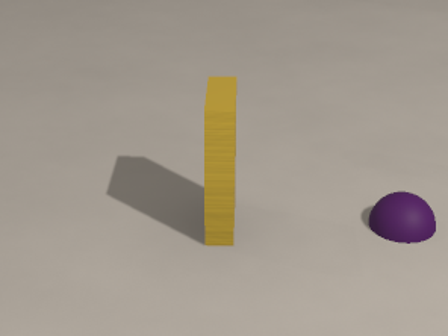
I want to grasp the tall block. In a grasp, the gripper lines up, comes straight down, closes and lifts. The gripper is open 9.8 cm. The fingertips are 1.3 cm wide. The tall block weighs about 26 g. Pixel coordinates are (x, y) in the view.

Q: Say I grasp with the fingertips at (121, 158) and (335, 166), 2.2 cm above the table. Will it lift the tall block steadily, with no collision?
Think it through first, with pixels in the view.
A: Way in: clear.
The fingers overlap it by 4.2 cm from their tips.
Width at the pads: 1.1 cm
Once gripped, the pads press on it head-on.
Weight: about 26 g
Center of mass: (220, 160), 1.6 cm horizontally from the middle of where it's gripped
The pads can hold that.
Answer: Yes
